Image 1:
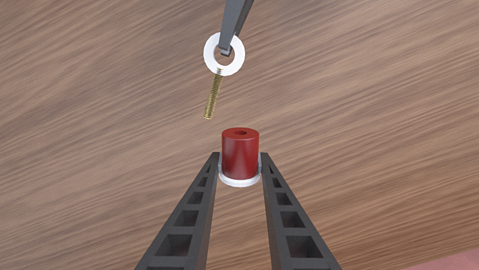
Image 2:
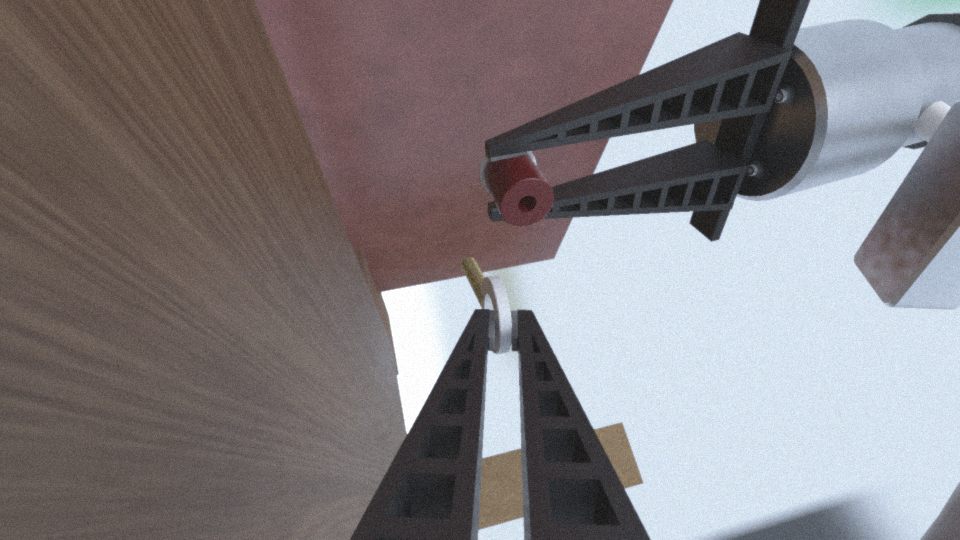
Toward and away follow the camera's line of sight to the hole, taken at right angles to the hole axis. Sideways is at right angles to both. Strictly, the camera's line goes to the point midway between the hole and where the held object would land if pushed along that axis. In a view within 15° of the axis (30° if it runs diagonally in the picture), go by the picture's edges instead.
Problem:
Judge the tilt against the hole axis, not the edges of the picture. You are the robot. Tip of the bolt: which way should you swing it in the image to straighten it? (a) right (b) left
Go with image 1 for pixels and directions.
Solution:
a
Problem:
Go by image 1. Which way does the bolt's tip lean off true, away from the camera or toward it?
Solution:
Away
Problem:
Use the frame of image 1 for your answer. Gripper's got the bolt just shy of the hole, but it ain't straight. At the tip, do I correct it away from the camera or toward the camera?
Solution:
Toward
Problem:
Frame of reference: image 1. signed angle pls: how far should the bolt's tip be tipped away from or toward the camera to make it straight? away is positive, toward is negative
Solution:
-2°
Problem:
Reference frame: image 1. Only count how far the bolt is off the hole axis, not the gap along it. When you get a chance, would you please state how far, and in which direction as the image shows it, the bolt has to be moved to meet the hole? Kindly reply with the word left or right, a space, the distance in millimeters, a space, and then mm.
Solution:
right 19.7 mm
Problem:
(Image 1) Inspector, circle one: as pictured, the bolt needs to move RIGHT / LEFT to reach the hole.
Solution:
Right
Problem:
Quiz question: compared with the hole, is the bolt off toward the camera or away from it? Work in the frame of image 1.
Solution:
Away from it
